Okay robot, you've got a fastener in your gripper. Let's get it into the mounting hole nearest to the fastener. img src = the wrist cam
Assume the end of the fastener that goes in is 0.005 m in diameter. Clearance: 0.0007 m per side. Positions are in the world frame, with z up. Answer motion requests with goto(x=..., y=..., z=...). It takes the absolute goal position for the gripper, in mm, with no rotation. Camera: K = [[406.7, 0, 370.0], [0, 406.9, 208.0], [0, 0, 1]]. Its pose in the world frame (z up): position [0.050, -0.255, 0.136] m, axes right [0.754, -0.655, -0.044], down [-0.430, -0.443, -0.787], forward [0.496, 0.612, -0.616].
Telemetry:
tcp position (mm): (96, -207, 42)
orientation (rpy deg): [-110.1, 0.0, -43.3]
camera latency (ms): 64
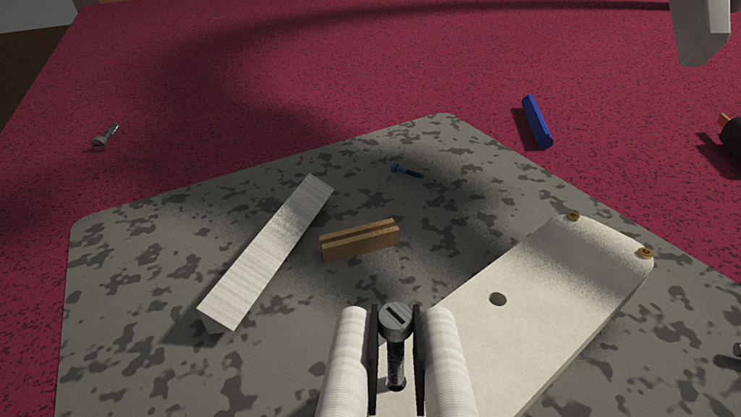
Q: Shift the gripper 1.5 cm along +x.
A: goto(x=111, y=-207, z=42)
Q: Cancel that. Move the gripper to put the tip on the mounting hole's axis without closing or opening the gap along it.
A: goto(x=96, y=-207, z=42)
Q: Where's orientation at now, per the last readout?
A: [-110.1, 0.0, -43.3]
